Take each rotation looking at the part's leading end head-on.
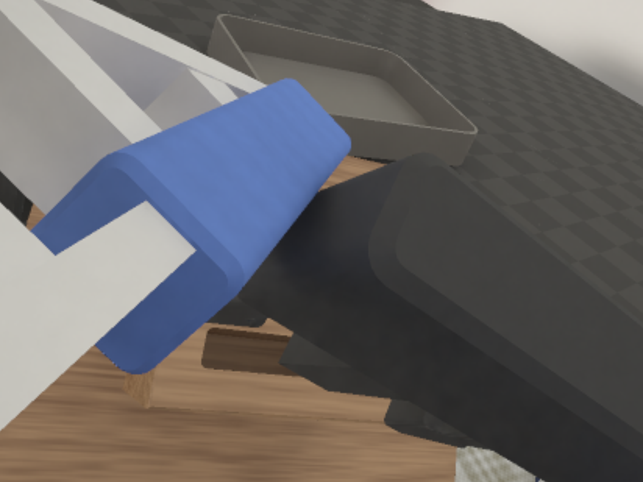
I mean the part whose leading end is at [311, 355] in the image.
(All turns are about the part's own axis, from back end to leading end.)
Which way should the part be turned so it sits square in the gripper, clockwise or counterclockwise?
counterclockwise
